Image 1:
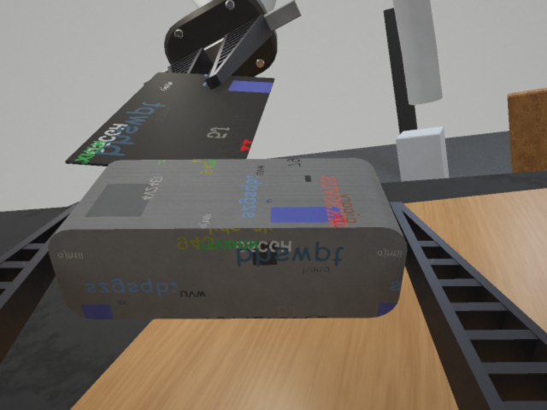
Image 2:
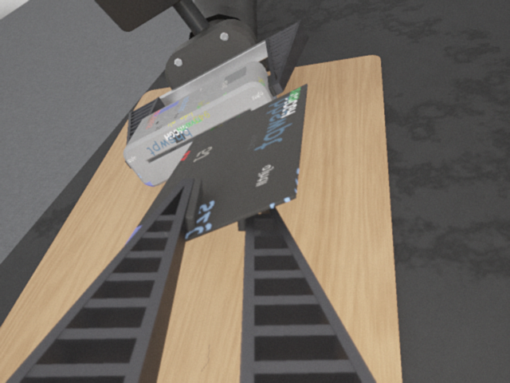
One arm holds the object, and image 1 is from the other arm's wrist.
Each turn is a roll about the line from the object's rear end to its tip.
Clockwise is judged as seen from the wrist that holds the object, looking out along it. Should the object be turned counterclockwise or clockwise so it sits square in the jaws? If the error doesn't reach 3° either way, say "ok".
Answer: Clockwise
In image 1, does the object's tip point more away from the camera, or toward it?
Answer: Toward
